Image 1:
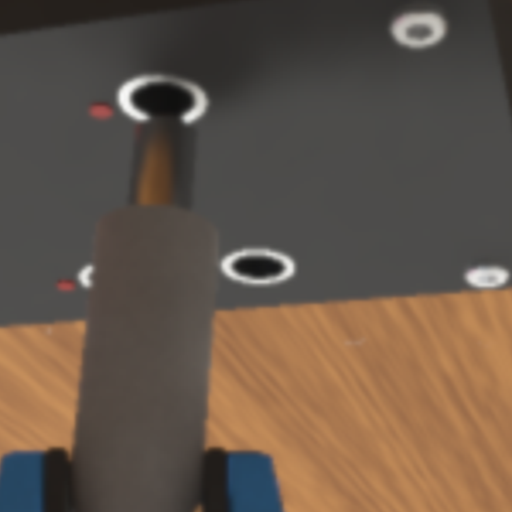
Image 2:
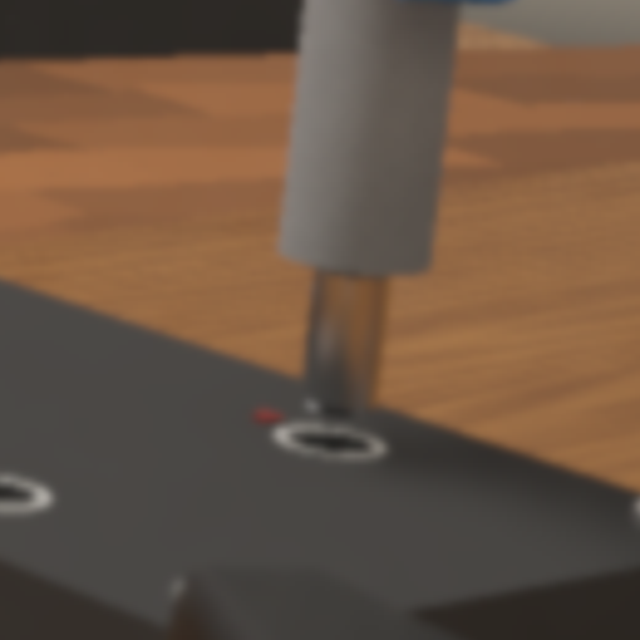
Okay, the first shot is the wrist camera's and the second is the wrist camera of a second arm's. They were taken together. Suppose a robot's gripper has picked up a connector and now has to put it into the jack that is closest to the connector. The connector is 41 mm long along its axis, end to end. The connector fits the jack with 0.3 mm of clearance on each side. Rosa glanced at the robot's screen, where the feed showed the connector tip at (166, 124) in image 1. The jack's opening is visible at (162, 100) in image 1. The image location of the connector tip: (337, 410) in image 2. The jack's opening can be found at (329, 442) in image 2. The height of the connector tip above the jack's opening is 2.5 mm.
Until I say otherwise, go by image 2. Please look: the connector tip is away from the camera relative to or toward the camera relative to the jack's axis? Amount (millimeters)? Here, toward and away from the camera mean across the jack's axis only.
Toward, 0.5 mm
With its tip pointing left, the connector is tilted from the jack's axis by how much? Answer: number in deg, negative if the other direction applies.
0
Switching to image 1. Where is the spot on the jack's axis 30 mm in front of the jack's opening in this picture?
(137, 415)
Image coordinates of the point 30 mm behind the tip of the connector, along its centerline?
(139, 445)
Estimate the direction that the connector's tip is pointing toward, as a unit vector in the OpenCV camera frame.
[0.08, -0.91, 0.42]
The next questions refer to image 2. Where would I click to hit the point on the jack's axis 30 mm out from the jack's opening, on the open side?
(380, 24)
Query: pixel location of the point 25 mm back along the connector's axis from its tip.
(376, 61)
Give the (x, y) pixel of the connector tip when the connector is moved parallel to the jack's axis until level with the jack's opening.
(333, 444)
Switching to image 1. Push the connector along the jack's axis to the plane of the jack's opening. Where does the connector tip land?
(168, 100)
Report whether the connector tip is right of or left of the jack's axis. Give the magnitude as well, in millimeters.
Right, 0.5 mm
